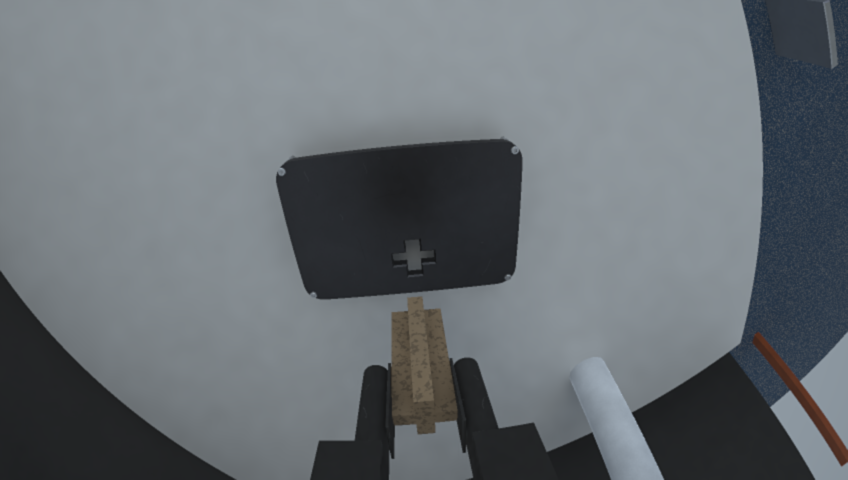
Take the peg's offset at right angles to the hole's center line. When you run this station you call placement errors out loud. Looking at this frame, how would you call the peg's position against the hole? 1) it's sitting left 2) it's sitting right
1
